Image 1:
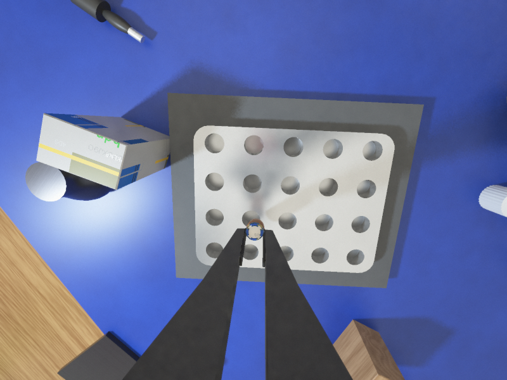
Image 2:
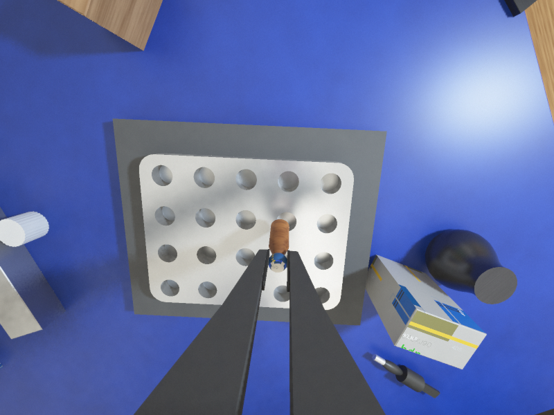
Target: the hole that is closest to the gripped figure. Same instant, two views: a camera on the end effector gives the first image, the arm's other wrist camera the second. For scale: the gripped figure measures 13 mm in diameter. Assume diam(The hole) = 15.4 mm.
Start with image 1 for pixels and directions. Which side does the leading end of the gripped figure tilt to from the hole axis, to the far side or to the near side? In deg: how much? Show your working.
If it were straight, the gripped figure would be seen about 23° from end-on
It's seen about 5° from end-on
Its back end leans 23 - 5 = 18° to the near side, so its leading end points to the far side
Answer: 18° to the far side
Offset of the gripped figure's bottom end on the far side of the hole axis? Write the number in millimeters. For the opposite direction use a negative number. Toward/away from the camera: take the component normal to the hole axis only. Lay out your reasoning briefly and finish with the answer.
Image 1: leading end at (255, 226), hole at (251, 219)
Image 2: leading end at (280, 226), hole at (286, 221)
Let g be the gap along the axis, d the offset away from image 1's camera, and s the offset to the right in image 1
s ≈ 4.5 mm
In image 1 it looks 5.5 mm out along the axis: 0.37 g + 0.93 d - 0.03 s = 5.5
In image 2 it looks 3.2 mm out along the axis: 0.3 g - 0.95 d - 0.08 s = 3.2
Solving: g = 13.7 mm, d = 0.6 mm
Answer: 0.6
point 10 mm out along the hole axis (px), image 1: (250, 223)
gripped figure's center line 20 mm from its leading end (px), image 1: (255, 229)
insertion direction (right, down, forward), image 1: [0.02, -0.26, 0.97]
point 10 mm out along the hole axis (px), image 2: (286, 226)
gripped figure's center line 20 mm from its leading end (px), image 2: (278, 244)
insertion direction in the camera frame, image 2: [0.02, -0.26, 0.97]
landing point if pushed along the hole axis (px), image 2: (280, 220)
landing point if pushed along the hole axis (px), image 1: (256, 220)
